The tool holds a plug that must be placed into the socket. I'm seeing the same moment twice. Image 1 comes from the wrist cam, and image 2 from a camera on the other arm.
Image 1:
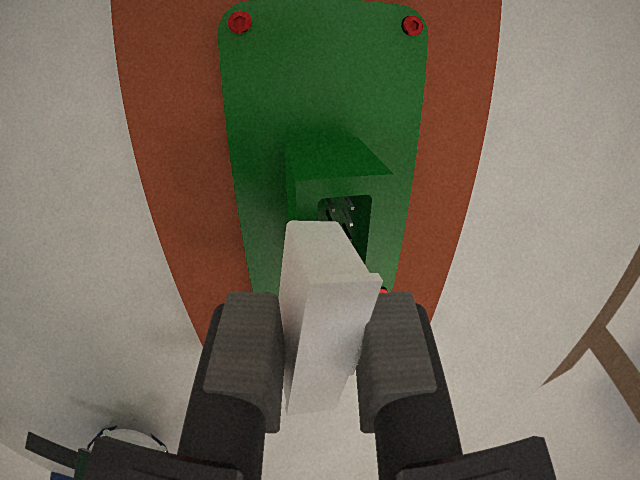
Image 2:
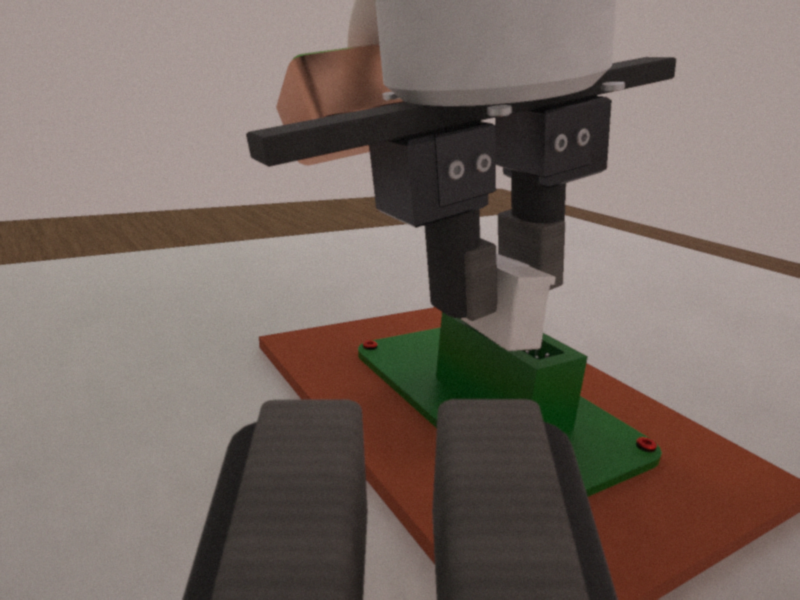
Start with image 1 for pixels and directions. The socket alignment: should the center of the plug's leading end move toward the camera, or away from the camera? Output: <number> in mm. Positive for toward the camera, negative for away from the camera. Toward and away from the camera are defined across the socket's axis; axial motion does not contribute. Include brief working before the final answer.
Image 1: leading end at [302, 292], socket at [342, 266]
Image 2: leading end at [491, 328], socket at [509, 332]
Let g be the gap along the axis, d the offset away from image 1's camera, and s the offset to the right in image 1
s ≈ -10.5 mm
In image 1 it looks 2.3 mm out along the axis: 0.69 g + 0.72 d + 0.08 s = 2.3
In image 2 it looks 0.3 mm out along the axis: 0.92 g - 0.22 d + 0.32 s = 0.3
Solving: g = 4.1 mm, d = 0.4 mm
Final answer: +0.4

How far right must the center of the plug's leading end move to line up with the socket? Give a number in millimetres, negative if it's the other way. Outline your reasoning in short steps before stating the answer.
Leading end at [302, 292], socket at [342, 266]
Gap along the axis ≈ 4.1 mm
Pushed straight in, it lands at [299, 280]
Its miss has a component of 44.4 px left
Scale that way ≈ 4.23 px/mm
Offset = 44.4 / 4.23 = 10.5 mm
Final answer: +10.5

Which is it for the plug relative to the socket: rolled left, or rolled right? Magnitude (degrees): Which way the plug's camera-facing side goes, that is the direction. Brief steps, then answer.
Across its leading end, its midline runs from [278, 292] to [325, 291]
Matched to the socket, that would run from [278, 296] to [325, 288]
So it's rolled about 10° right
Final answer: right, 10°

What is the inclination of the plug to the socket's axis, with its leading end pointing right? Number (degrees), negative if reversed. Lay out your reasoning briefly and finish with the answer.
Leading end at [302, 292]
20 mm back along its center line: [325, 361]
If it were straight, that would be at [318, 366]
The difference has a component of 7.9 px right
At about 5.43 px/mm, that's 7.9 / 5.43 = 1.5 mm
Its rear end leans asin(1.5 / 20) = 4° that way, so its leading end points left
Final answer: -4

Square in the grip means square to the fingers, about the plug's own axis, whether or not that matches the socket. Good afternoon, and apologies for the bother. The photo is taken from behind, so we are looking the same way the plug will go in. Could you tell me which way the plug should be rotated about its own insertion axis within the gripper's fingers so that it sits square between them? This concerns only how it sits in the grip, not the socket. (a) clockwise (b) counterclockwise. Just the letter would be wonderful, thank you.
b

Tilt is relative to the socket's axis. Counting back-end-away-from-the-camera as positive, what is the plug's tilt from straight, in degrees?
-3 degrees

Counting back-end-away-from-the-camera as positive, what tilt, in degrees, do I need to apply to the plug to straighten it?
3 degrees
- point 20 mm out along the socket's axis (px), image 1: [366, 332]
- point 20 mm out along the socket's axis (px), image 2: [518, 271]
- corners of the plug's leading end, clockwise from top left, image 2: [448, 311], [477, 310], [541, 348], [507, 351]
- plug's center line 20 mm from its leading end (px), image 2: [499, 263]
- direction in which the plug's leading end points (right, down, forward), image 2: [-0.08, 0.96, 0.27]
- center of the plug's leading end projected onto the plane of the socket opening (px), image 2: [489, 340]

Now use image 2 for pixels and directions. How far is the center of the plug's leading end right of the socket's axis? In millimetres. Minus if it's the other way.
-5.7

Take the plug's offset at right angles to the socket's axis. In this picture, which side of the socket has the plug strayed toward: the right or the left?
It has strayed toward the left.
